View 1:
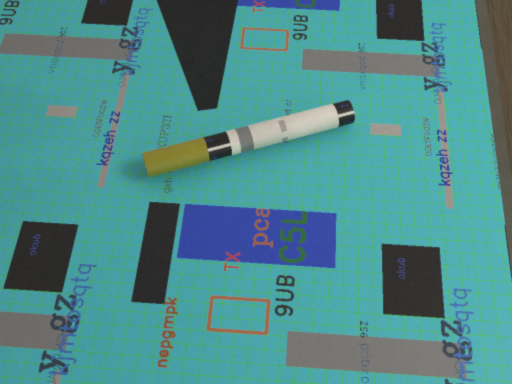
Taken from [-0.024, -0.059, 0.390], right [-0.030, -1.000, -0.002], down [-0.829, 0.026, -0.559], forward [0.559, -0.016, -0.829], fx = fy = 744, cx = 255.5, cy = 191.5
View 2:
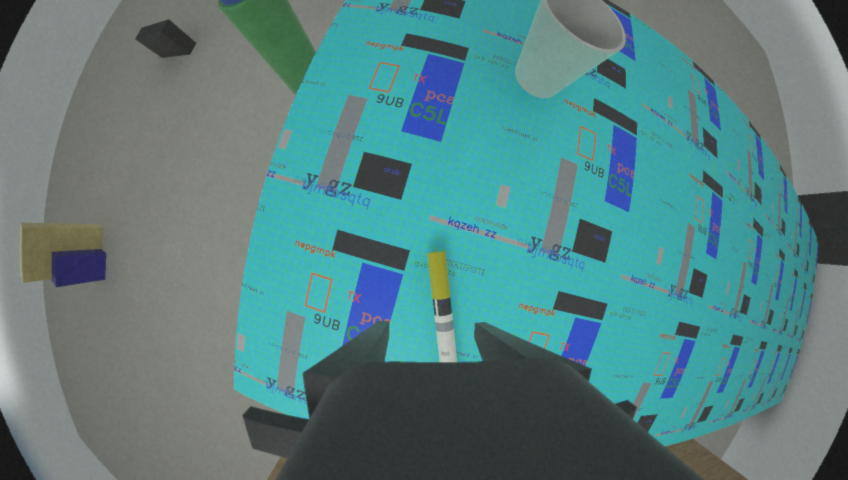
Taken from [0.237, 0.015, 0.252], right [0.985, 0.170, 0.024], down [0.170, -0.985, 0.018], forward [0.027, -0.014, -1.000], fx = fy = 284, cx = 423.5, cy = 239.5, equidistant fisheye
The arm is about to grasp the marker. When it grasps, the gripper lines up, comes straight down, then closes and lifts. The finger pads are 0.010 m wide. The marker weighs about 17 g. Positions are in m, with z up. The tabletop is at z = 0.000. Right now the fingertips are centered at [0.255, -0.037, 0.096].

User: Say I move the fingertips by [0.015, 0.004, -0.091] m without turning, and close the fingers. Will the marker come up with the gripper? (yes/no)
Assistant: yes

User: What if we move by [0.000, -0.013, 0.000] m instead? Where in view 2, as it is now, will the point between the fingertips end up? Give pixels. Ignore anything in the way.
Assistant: [428, 349]

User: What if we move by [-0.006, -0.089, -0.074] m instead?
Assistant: [403, 391]
